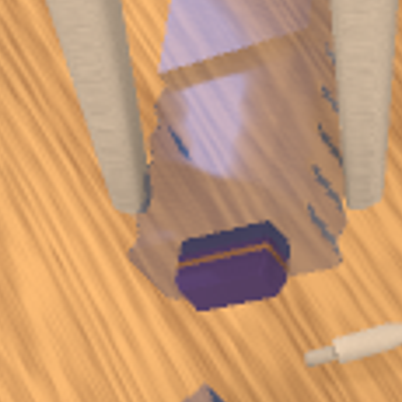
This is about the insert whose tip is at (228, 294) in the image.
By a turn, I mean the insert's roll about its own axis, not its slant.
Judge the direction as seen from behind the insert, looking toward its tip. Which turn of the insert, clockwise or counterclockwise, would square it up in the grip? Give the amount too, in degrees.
19° counterclockwise
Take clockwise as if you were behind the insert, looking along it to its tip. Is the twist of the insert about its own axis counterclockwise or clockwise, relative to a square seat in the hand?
clockwise
